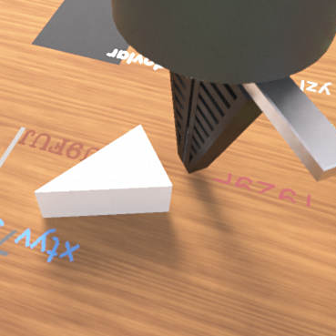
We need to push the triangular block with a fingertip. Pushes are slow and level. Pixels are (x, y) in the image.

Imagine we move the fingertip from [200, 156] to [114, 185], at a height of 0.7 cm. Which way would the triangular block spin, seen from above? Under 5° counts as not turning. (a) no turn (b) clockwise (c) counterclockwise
a
